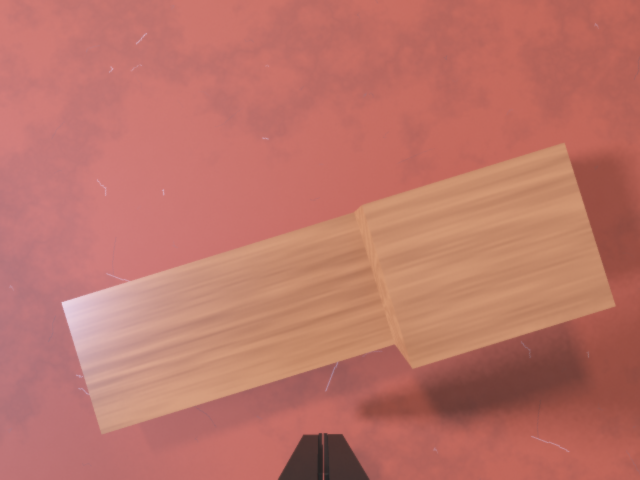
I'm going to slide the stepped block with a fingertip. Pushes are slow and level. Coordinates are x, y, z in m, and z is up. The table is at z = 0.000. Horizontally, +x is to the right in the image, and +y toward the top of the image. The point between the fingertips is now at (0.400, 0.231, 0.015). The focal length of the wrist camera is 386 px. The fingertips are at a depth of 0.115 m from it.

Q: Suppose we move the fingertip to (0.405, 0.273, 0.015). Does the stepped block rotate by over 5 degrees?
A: Yes
